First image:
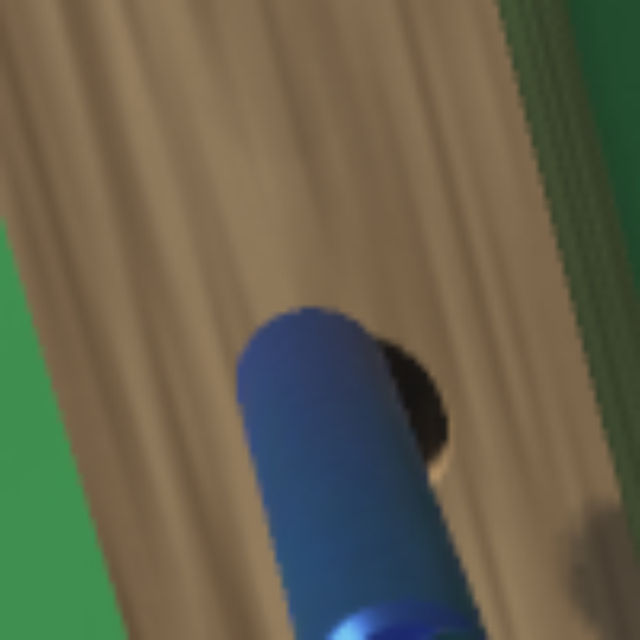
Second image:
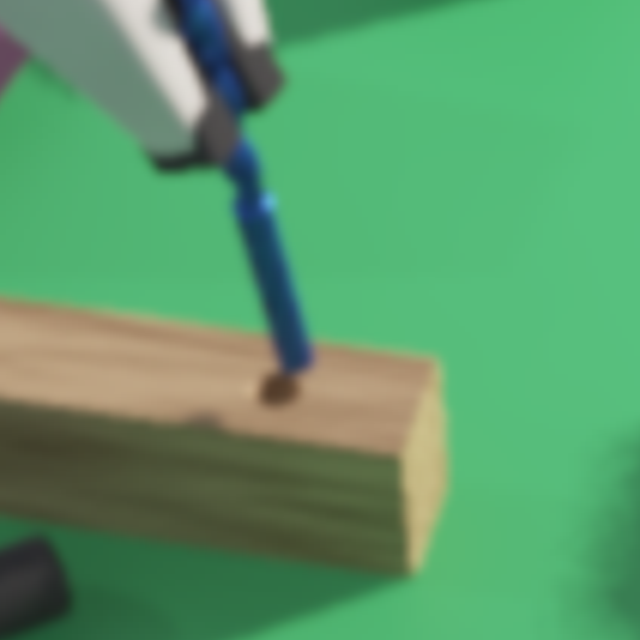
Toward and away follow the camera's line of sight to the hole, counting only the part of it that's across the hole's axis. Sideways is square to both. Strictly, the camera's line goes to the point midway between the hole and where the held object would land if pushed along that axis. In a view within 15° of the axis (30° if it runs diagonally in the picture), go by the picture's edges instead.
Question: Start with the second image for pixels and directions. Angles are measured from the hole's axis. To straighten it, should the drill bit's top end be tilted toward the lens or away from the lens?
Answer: Away from the lens, 9 degrees.

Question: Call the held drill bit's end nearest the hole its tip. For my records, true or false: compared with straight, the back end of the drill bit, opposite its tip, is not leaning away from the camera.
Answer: True

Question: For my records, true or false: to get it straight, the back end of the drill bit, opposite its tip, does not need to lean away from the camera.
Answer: False

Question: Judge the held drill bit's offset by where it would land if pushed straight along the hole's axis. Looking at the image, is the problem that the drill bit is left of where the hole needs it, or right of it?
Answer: It's right of it.

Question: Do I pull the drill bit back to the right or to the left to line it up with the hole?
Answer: left

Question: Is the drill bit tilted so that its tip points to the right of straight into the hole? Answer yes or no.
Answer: yes

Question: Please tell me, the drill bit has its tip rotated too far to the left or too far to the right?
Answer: Too far to the right.

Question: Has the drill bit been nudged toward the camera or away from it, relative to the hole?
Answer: Toward it

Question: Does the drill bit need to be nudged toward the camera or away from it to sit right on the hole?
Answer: Away from it
